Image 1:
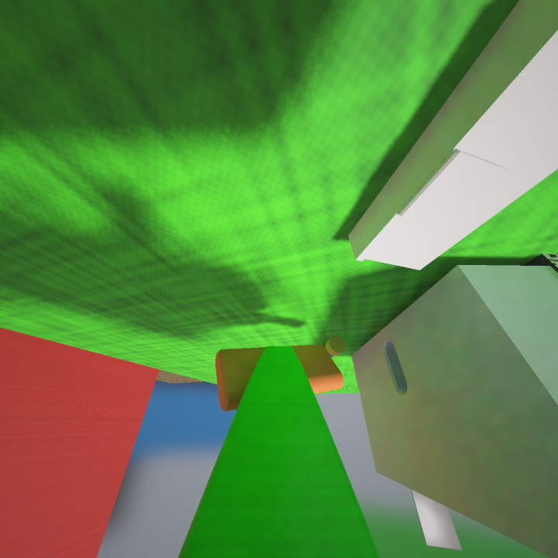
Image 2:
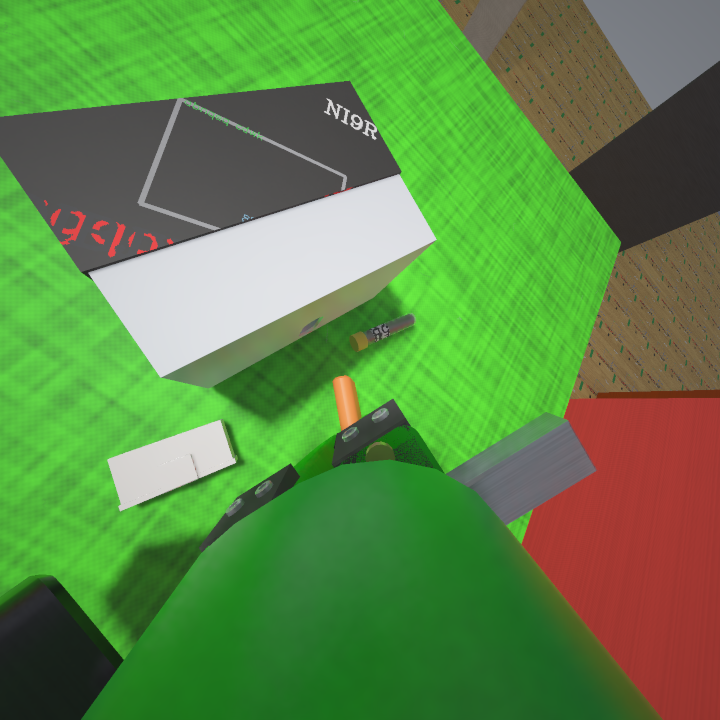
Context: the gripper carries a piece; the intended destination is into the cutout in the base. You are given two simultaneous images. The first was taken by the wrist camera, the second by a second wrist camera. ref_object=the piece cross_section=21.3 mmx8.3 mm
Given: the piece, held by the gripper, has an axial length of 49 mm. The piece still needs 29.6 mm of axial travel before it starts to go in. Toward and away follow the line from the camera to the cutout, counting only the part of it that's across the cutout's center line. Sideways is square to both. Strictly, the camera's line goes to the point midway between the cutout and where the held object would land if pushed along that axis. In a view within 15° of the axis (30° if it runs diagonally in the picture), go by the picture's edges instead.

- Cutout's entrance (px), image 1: (393, 365)
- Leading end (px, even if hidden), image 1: (329, 364)
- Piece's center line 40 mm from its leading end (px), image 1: (245, 374)
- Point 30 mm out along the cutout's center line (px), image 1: (328, 365)
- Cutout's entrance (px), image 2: (310, 327)
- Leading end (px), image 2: (343, 380)
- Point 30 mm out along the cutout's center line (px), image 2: (344, 380)
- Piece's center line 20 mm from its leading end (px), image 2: (351, 422)
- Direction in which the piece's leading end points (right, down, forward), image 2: [-0.20, -0.94, 0.27]
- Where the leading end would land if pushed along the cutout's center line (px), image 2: (310, 327)
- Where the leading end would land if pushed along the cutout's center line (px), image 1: (393, 365)
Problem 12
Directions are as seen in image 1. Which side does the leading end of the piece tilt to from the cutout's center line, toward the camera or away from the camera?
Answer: Away
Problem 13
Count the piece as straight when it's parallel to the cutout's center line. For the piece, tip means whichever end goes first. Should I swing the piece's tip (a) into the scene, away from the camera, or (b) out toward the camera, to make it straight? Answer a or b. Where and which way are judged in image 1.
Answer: b
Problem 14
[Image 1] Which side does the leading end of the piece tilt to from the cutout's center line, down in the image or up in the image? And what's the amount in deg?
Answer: Up, 5°
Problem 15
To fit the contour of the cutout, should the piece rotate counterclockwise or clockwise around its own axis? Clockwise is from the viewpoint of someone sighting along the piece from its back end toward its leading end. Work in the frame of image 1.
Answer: Clockwise
